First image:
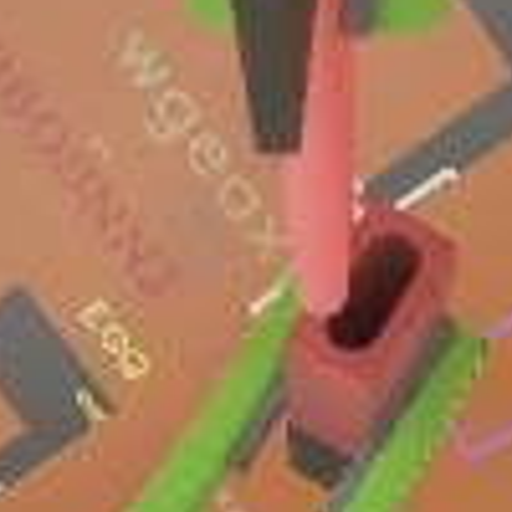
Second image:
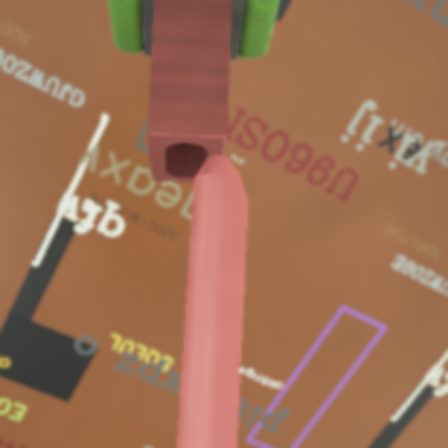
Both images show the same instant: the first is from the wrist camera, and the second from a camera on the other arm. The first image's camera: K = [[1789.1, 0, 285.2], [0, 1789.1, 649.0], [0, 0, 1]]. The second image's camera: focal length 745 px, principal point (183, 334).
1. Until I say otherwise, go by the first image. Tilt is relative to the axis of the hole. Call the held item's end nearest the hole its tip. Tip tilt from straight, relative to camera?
4° away from the camera.

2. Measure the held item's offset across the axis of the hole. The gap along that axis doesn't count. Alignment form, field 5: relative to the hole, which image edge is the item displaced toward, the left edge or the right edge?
Left edge

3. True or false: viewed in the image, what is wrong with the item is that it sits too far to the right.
False

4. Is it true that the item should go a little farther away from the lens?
No

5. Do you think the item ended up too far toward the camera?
No

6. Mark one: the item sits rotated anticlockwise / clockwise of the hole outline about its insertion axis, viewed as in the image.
anticlockwise
